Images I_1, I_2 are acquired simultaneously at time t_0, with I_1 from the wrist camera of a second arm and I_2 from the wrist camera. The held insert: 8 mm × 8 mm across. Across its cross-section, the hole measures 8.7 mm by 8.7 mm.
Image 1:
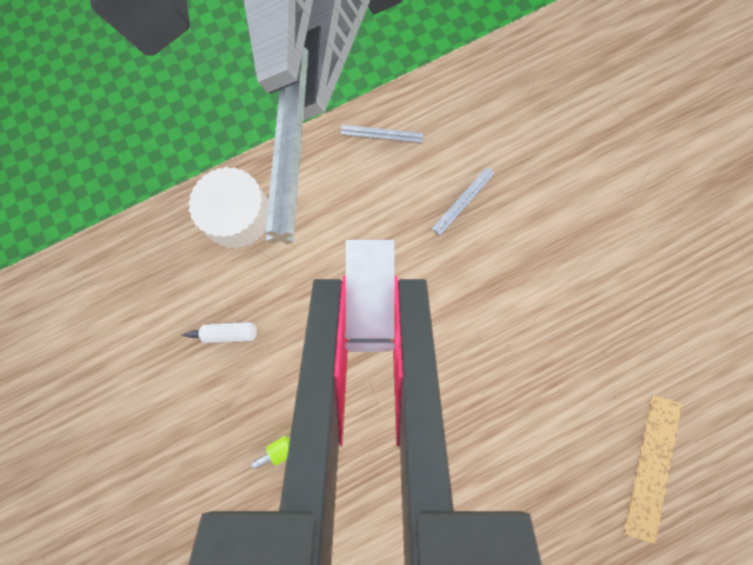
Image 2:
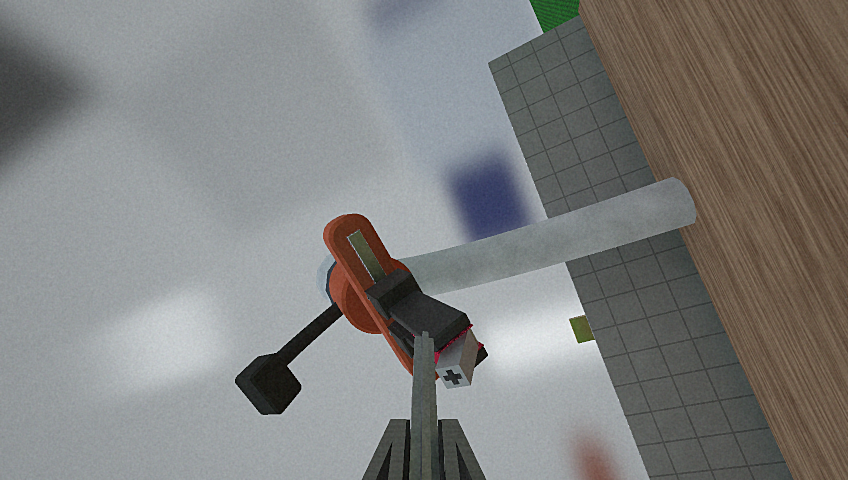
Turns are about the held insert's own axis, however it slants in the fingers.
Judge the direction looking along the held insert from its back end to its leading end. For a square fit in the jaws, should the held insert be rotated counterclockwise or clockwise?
Counterclockwise
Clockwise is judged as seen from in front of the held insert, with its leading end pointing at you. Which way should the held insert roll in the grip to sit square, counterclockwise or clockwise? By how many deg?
9° clockwise
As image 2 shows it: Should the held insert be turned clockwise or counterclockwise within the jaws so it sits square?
Counterclockwise
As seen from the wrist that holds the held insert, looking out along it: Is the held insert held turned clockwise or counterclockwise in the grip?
Clockwise
